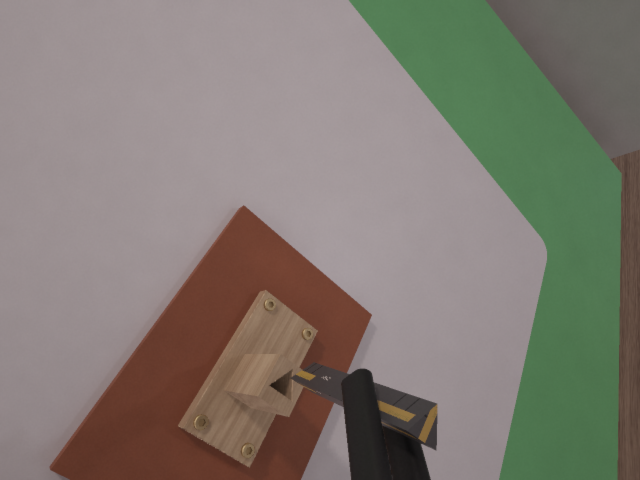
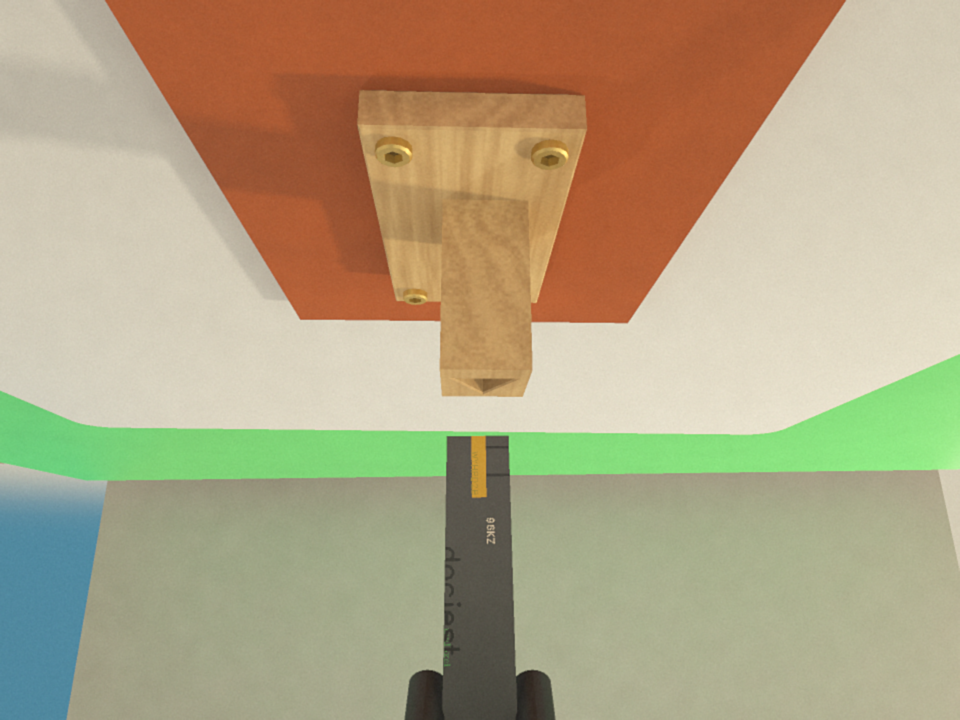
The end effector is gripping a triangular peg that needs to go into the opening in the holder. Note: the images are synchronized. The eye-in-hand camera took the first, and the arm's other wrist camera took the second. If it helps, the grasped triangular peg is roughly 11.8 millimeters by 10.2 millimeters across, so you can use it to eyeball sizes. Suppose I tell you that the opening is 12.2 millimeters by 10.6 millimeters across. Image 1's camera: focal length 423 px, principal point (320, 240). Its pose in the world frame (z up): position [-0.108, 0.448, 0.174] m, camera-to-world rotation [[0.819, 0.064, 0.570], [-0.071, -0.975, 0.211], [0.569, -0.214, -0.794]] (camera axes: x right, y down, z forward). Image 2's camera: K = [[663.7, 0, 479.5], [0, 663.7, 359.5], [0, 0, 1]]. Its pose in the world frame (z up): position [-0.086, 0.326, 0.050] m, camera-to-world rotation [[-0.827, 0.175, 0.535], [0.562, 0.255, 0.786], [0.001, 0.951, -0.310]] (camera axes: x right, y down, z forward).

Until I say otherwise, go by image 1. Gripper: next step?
Tilt the triangular peg's back end 8 degrees up in the image and 4 degrees farther from the camera, pivoting on its tip. Move the triangular peg 4 mm down in the image and 3 mm closer to the camera. Then slide it straight in.
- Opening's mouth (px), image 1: (284, 385)
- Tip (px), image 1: (305, 377)
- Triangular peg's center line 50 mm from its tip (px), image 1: (383, 410)
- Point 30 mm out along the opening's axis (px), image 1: (327, 390)
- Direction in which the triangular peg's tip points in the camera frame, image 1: [-0.49, 0.09, 0.87]
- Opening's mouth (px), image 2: (484, 384)
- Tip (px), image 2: (477, 442)
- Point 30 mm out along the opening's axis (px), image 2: (484, 545)
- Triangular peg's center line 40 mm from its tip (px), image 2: (479, 668)
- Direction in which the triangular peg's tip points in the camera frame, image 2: [-0.01, -0.89, 0.46]
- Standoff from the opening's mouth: 10 mm
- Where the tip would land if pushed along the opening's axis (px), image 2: (477, 390)
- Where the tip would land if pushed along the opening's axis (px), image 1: (291, 376)

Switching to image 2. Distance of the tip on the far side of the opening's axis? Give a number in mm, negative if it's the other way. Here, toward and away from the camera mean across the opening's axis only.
5

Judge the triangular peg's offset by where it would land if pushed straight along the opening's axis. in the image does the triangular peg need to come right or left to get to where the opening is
right

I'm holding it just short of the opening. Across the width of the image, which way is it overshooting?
To the left.
